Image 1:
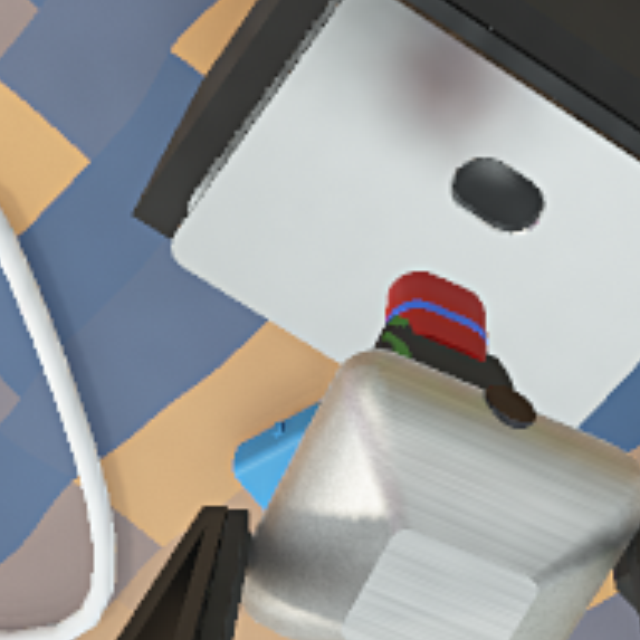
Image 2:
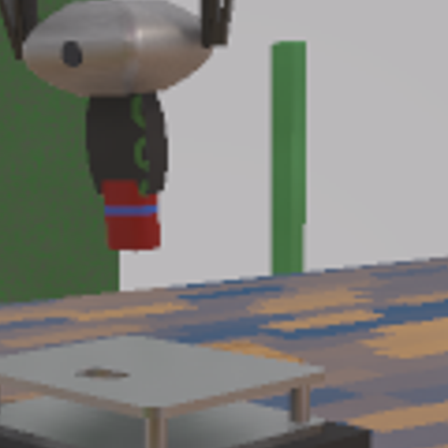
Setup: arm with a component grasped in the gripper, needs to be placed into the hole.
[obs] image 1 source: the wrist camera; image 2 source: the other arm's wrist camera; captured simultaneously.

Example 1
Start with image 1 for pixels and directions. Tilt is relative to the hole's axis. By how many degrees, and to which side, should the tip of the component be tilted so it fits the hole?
2° to the right
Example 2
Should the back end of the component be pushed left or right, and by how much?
Left, 2°
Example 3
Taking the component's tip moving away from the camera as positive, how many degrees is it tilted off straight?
3°
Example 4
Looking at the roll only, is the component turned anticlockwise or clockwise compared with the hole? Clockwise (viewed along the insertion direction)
anticlockwise
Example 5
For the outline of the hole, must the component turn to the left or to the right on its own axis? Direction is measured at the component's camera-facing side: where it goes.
right
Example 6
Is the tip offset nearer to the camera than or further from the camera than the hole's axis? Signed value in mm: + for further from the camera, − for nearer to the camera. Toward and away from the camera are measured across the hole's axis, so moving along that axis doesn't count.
0.5
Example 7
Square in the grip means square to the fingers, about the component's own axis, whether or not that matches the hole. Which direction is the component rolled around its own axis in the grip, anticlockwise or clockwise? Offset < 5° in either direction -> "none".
clockwise
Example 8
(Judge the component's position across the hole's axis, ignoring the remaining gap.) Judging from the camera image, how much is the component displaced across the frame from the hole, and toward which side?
8.1 mm toward the left
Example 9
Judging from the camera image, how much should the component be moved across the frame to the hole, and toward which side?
8.1 mm toward the right
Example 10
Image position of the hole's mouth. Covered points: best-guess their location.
(497, 196)
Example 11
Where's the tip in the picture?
(436, 304)
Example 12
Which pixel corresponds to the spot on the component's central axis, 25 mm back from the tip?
(436, 421)
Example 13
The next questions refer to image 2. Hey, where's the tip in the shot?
(134, 247)
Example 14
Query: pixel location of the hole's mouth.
(102, 373)
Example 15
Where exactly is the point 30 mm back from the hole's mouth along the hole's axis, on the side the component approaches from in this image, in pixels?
(98, 241)
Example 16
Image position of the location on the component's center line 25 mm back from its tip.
(125, 133)
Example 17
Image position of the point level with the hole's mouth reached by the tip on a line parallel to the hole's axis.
(137, 373)
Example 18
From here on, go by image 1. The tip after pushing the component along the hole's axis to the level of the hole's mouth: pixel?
(443, 197)
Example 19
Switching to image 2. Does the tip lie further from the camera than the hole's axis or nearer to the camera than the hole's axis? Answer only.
nearer
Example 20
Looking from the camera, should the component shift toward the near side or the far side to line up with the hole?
Far side
